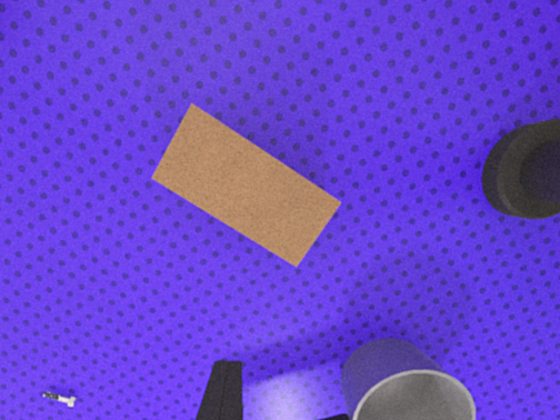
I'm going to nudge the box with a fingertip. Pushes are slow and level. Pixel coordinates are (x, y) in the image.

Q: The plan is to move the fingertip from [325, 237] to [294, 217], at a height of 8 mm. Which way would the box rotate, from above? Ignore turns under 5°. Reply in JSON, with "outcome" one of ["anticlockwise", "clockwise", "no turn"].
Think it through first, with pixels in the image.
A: In the image, it goes mostly left.
The center of mass is at [248, 188].
The push's line passes through the center of mass.
Pushing left, through the center of mass, slides it with almost no turn.
Answer: {"outcome": "no turn"}
